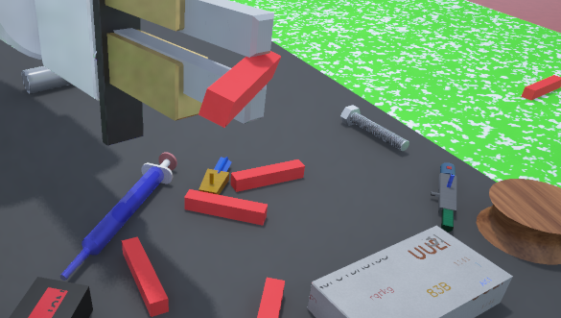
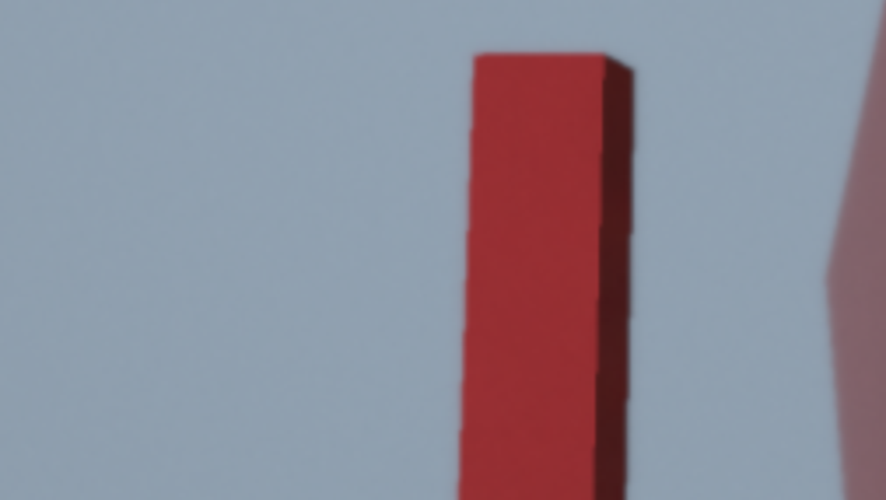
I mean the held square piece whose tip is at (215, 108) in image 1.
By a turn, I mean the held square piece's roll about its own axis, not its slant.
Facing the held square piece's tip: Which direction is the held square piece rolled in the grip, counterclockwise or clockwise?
Clockwise

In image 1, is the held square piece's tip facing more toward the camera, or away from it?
Toward

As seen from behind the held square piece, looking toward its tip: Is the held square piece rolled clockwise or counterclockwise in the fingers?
Counterclockwise
